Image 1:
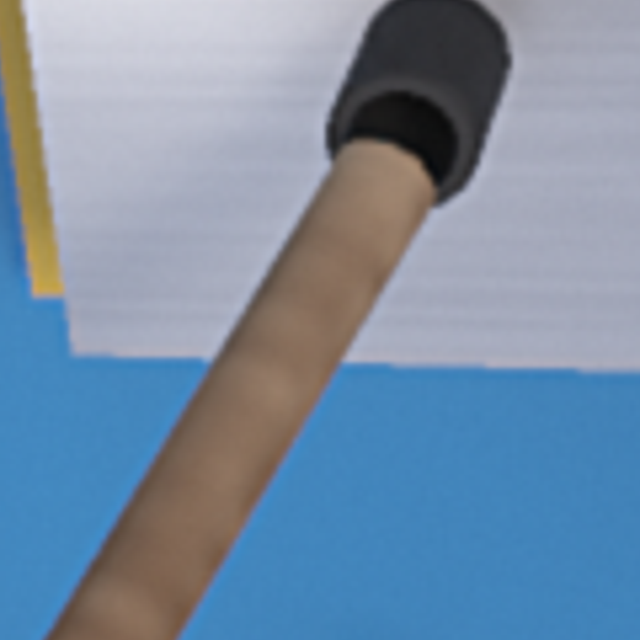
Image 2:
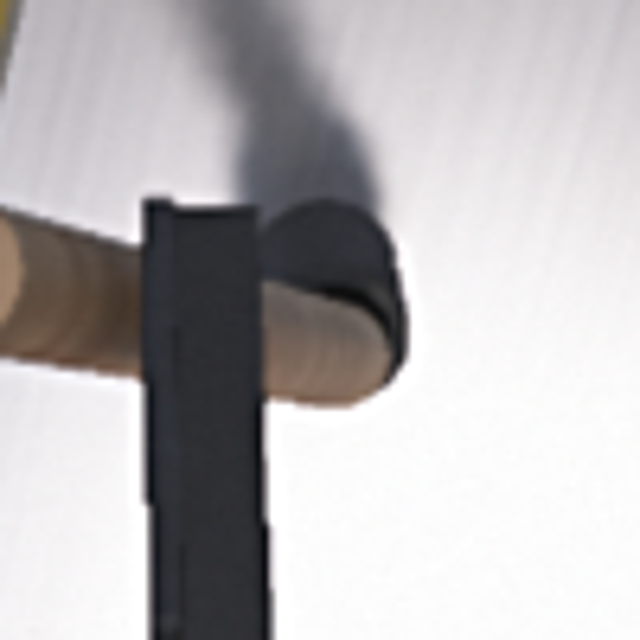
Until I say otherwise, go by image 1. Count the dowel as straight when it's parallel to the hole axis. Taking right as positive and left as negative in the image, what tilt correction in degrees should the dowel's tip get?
-8°
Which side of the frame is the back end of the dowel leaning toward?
Left
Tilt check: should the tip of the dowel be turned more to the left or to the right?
left
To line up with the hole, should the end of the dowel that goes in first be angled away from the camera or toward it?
away
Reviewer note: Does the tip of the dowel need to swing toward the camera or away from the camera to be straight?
The tip needs to swing 28° away from the camera.
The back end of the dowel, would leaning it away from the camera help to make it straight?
No
